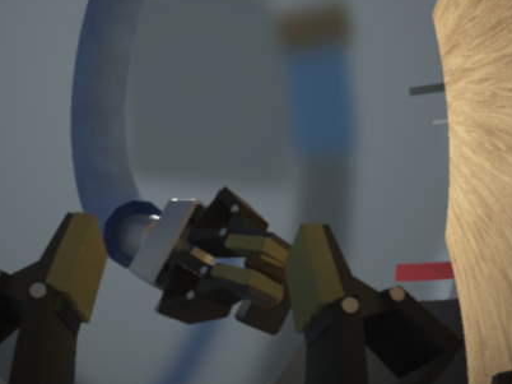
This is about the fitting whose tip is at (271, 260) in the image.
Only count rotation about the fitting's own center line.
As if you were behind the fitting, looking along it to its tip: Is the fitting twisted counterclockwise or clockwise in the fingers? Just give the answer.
Counterclockwise
